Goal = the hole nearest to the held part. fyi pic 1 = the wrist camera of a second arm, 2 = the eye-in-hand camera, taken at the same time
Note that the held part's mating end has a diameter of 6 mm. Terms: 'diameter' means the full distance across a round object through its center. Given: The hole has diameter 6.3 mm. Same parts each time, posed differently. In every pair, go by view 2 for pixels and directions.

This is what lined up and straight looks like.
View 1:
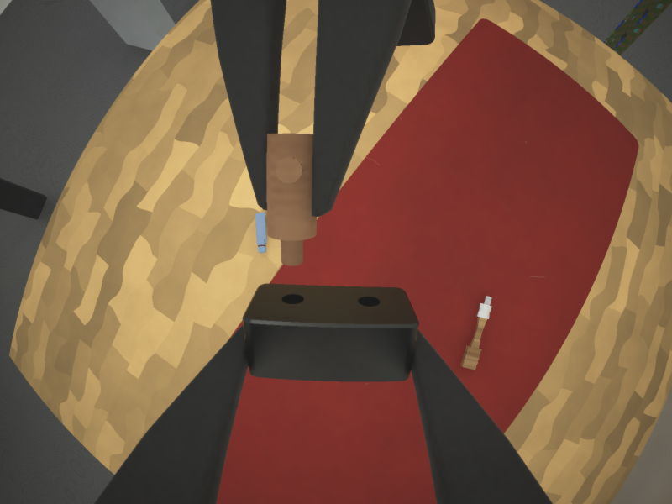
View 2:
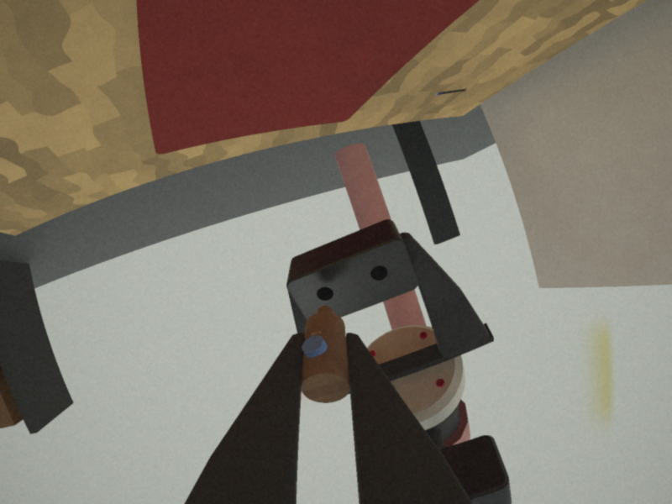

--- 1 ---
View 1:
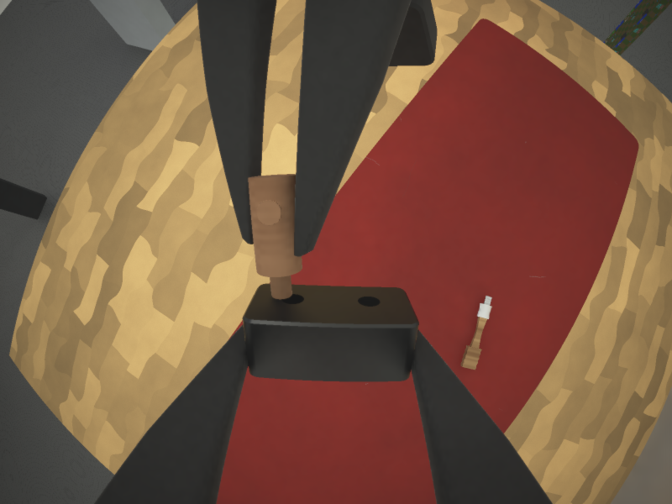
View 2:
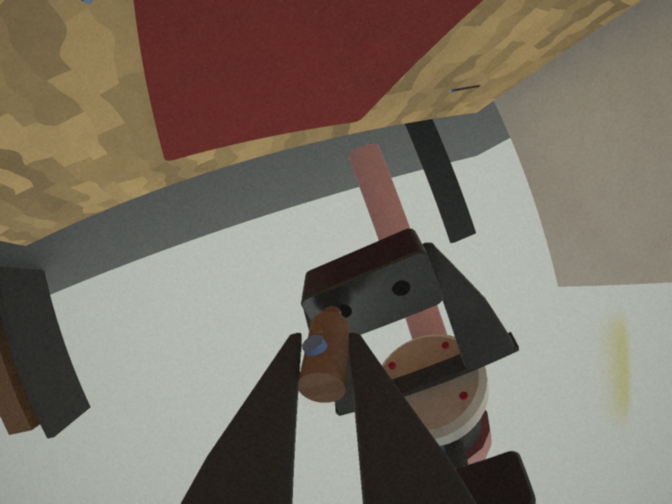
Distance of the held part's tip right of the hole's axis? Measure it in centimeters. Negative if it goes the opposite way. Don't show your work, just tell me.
-0.36
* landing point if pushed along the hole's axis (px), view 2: (332, 311)

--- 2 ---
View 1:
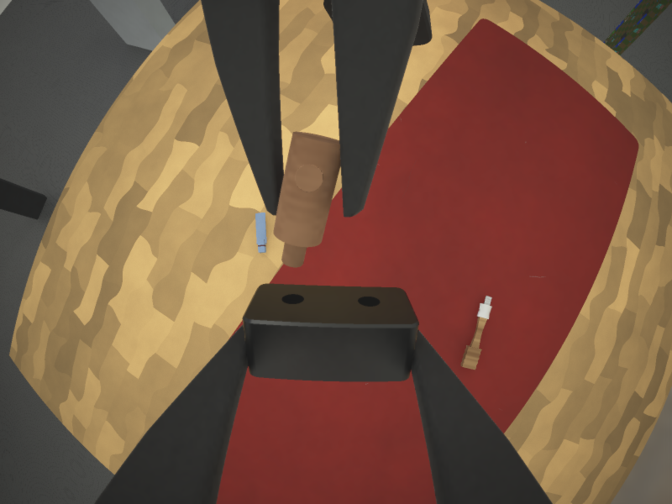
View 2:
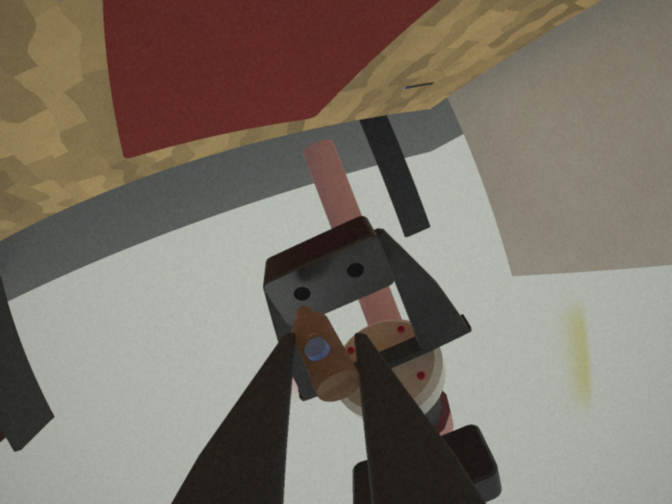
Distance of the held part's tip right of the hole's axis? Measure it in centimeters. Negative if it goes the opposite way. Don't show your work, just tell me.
0.00
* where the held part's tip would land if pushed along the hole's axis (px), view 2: (302, 293)

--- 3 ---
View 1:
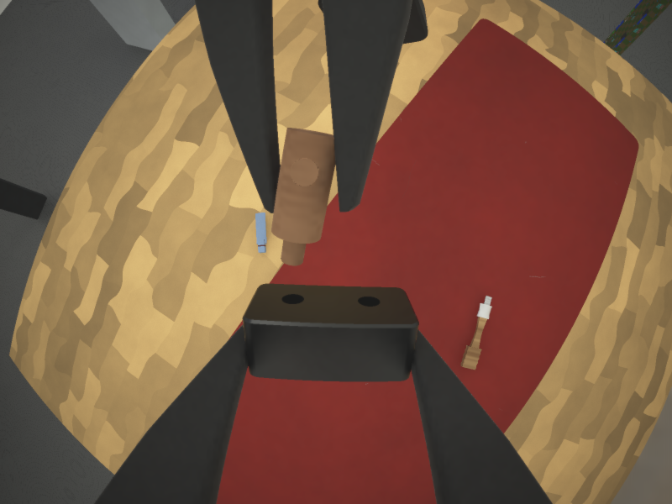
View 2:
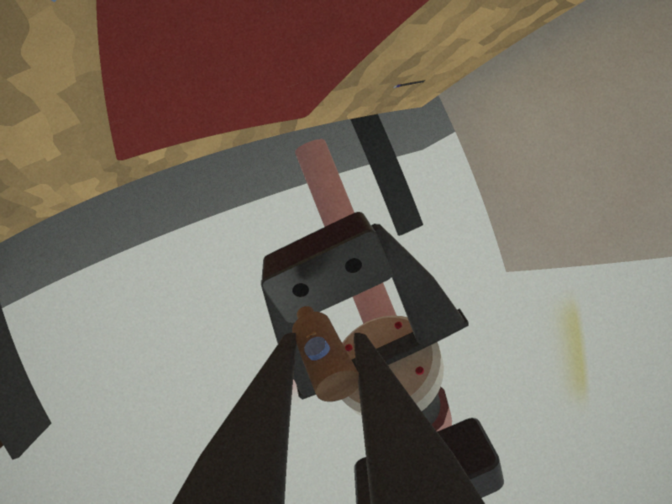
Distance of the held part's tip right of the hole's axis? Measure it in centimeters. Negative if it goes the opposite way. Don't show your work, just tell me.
0.06
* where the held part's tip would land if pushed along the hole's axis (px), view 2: (302, 292)
